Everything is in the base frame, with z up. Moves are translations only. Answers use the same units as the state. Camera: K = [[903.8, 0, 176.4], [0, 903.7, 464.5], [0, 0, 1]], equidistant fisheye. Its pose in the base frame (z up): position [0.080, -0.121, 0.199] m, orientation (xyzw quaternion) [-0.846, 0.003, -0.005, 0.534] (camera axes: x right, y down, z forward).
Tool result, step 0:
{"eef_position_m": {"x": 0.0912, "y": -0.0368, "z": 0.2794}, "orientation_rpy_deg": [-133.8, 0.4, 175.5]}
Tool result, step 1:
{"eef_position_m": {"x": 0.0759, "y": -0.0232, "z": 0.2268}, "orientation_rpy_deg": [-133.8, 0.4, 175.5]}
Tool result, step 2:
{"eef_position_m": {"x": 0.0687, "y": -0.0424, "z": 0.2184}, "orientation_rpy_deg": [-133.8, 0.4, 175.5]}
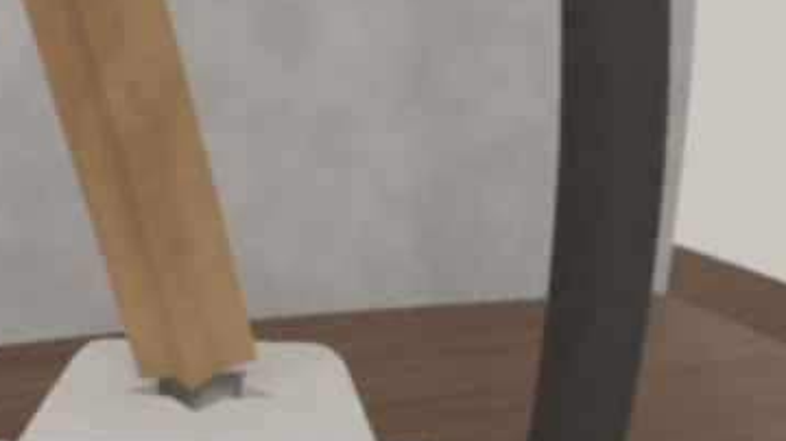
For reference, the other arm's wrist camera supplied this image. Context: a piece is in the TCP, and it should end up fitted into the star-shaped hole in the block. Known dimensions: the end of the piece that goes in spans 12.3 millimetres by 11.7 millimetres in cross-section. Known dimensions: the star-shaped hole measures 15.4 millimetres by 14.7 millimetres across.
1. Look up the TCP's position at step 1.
{"x": 0.0759, "y": -0.0232, "z": 0.2268}
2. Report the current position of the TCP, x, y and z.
{"x": 0.0687, "y": -0.0424, "z": 0.2184}
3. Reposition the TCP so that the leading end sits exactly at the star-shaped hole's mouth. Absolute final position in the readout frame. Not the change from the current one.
{"x": 0.0685, "y": -0.0456, "z": 0.2167}
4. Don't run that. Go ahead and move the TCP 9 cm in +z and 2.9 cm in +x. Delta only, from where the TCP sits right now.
{"x": 0.0290, "y": 0.0000, "z": 0.0900}
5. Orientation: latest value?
[-133.8, 0.4, 175.5]
